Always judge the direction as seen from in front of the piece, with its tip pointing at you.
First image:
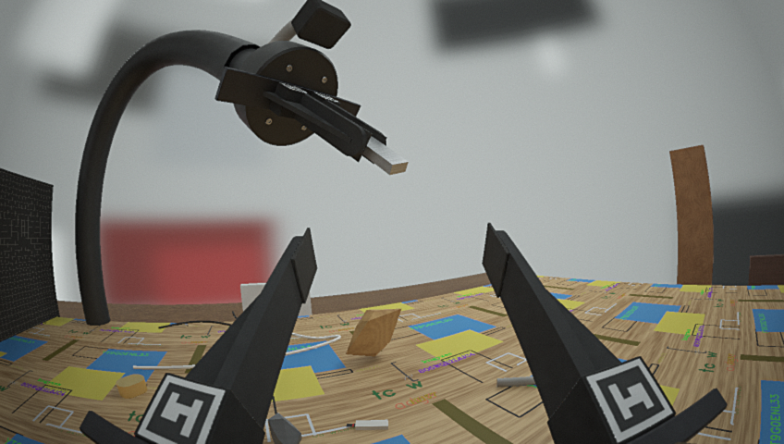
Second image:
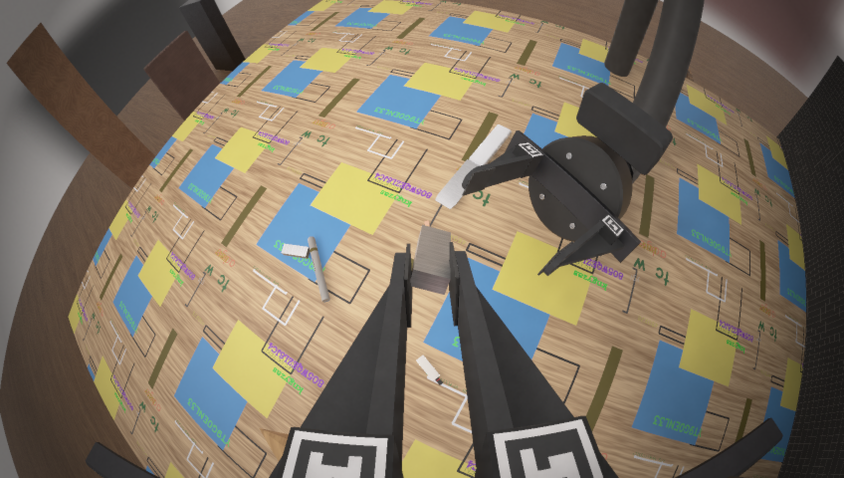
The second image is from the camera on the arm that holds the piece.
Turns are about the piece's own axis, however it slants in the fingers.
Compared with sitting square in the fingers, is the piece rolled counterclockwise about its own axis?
Yes
